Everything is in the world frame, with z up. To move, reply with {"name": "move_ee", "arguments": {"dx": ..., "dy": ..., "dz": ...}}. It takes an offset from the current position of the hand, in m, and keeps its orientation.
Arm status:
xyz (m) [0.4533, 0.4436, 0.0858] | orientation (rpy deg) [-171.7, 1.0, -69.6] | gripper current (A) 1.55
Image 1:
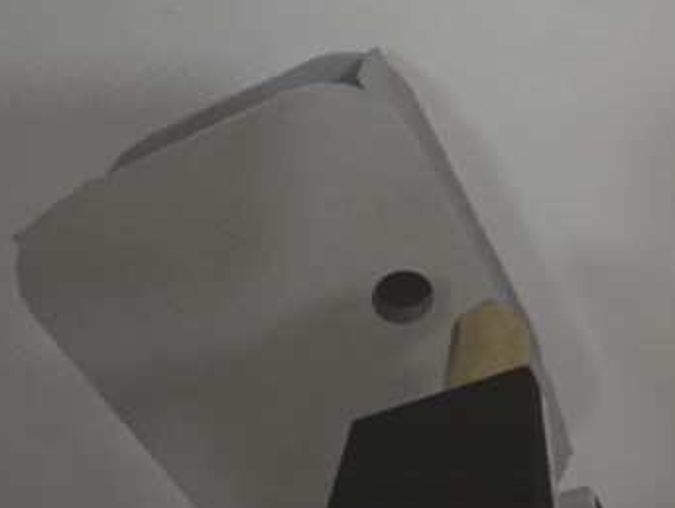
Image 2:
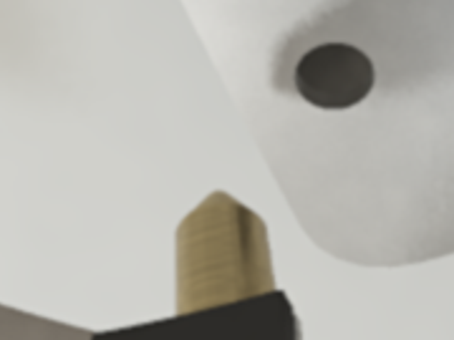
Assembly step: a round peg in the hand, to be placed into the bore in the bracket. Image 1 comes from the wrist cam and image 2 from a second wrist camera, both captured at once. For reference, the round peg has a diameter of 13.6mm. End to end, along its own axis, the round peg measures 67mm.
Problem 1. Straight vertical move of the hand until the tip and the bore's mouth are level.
{"name": "move_ee", "arguments": {"dx": 0.0000, "dy": 0.0000, "dz": -0.0195}}

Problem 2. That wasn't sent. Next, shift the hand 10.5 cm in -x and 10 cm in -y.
{"name": "move_ee", "arguments": {"dx": -0.1050, "dy": -0.1000, "dz": 0.0000}}
